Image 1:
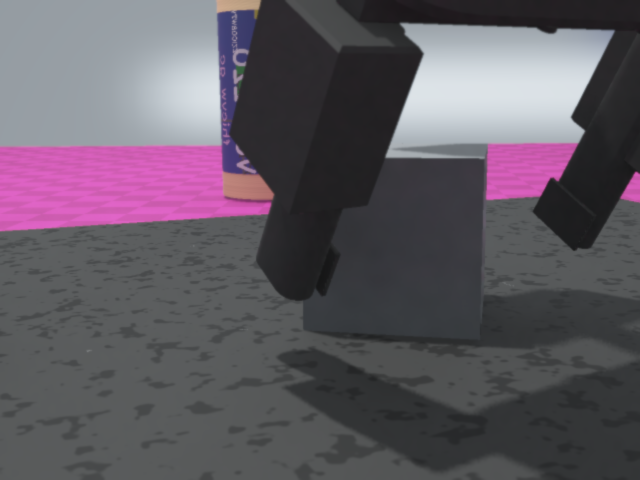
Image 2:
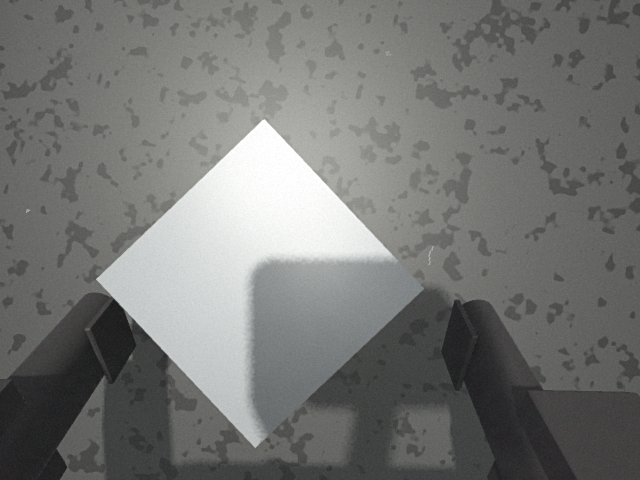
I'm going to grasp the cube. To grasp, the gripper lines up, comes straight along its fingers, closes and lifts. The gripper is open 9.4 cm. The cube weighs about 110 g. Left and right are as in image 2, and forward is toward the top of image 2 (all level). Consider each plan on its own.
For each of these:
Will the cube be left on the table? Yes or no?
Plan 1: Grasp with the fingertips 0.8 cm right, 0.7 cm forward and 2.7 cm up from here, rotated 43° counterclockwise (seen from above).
No
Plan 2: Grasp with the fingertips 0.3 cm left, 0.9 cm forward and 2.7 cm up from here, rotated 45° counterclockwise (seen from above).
No
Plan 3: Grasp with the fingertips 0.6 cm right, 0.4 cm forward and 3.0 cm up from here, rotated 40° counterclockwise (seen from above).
No
